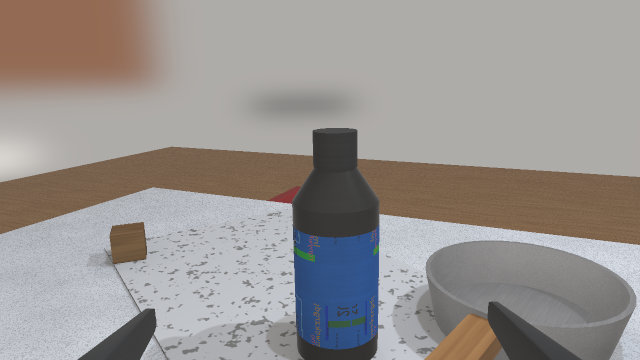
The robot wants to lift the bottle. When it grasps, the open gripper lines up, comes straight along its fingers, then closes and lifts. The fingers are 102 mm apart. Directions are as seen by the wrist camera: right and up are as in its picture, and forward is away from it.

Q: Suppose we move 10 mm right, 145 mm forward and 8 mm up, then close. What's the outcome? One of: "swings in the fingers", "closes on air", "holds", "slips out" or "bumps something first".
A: holds
